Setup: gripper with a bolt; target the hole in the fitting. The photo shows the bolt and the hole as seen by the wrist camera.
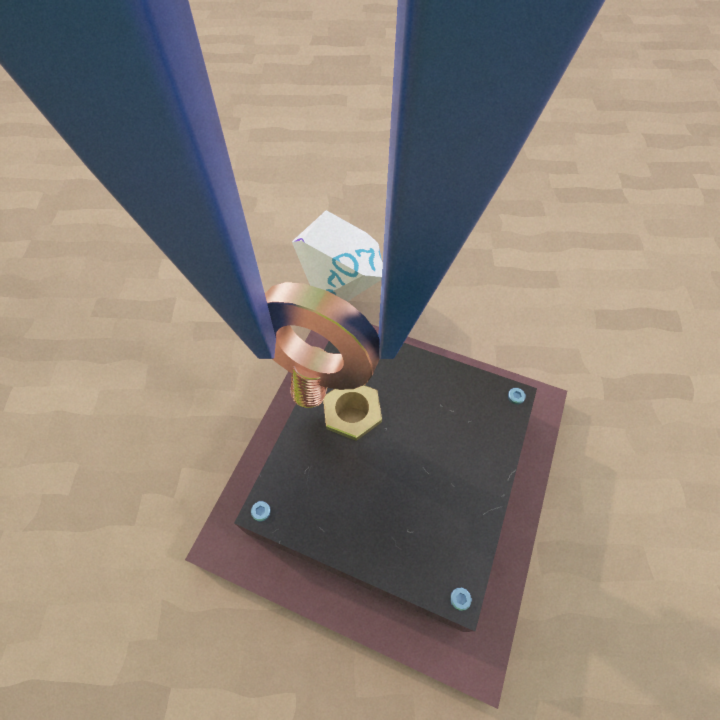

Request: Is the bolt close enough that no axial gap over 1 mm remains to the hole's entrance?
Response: No
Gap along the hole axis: 11 mm
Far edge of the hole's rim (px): (349, 391)
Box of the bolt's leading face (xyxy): [291, 377, 325, 408]
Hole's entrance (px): (352, 407)
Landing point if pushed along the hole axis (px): (311, 408)
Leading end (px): (308, 392)
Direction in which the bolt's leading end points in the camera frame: [-0.15, 0.49, 0.86]
